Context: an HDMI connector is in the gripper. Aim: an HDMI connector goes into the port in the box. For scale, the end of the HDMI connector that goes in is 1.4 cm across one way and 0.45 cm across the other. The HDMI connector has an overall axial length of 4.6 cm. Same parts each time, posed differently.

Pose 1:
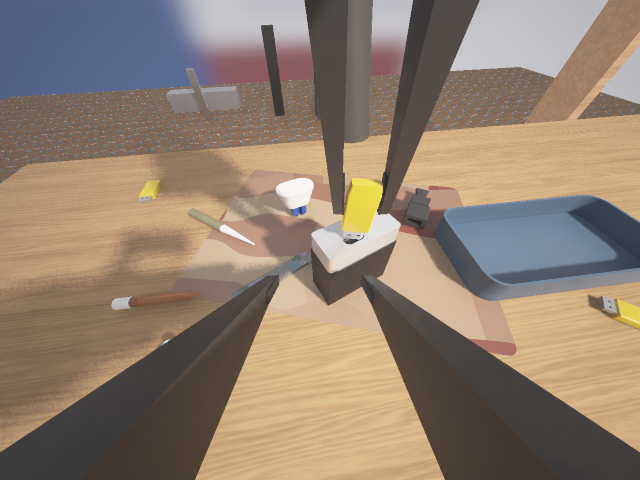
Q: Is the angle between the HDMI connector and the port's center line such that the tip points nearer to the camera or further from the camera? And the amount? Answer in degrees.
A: 1° further
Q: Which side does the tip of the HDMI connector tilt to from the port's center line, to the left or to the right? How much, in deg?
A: 4° left
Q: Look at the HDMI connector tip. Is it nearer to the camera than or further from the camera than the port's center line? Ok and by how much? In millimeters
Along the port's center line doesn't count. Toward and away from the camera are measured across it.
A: 0 mm
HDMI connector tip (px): (352, 236)
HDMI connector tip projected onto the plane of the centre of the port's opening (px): (352, 237)
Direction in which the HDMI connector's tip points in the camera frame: [-0.04, 0.61, 0.79]
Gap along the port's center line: 1 mm

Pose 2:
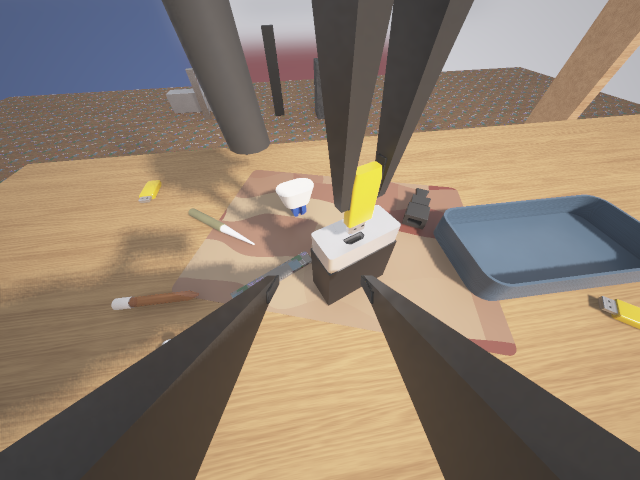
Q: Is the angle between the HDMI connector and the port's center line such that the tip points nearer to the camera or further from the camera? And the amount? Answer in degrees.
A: 0°
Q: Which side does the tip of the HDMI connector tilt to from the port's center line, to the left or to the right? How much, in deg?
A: 0°
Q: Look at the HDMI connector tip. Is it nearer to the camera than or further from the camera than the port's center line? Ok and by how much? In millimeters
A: 0 mm
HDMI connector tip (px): (356, 229)
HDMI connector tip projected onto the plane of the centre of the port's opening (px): (354, 238)
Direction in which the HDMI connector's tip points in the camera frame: [0.02, 0.64, 0.77]
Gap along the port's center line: 9 mm

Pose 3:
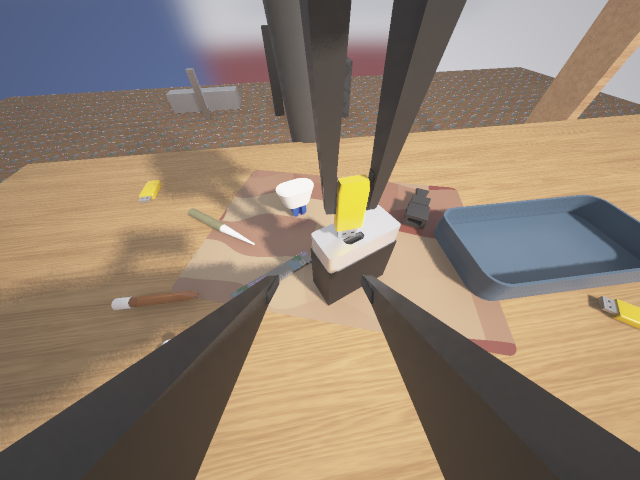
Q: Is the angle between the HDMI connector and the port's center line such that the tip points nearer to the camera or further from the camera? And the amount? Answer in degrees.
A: 0°
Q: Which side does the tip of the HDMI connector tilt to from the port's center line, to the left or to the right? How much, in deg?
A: 0°
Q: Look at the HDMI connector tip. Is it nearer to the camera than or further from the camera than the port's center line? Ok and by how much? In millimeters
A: 2 mm further
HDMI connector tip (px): (346, 234)
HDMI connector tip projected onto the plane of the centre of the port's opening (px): (346, 235)
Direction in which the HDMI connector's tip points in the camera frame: [0.02, 0.64, 0.77]
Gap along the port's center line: 1 mm

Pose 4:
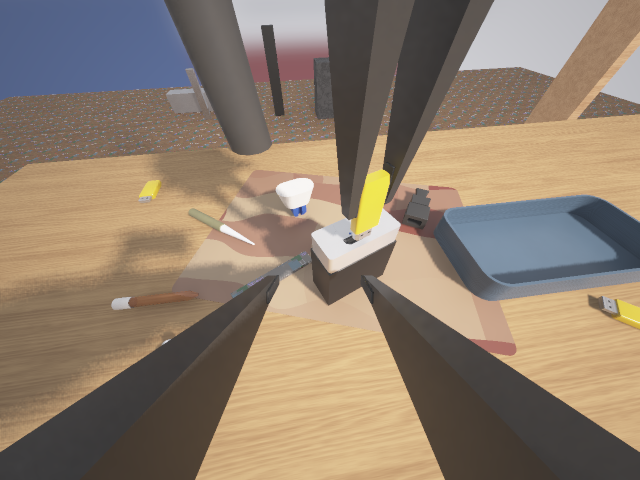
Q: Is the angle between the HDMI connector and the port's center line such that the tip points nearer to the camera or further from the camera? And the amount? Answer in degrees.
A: 0°
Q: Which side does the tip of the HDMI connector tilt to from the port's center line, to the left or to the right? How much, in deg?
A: 1° right
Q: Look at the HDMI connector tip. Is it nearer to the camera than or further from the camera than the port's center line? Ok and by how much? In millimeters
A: 1 mm nearer
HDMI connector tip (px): (362, 235)
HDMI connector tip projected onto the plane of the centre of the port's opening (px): (361, 241)
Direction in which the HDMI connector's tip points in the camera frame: [0.03, 0.64, 0.76]
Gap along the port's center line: 6 mm

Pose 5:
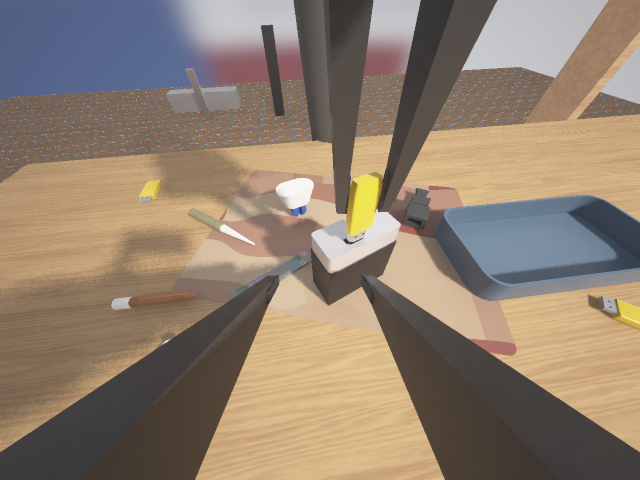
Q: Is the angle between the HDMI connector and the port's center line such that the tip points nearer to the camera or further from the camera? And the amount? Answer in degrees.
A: 3° nearer
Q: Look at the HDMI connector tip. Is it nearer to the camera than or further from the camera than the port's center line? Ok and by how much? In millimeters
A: 2 mm nearer
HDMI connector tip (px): (357, 237)
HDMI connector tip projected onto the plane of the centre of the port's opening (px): (356, 240)
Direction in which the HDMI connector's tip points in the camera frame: [0.01, 0.68, 0.73]
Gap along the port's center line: 3 mm
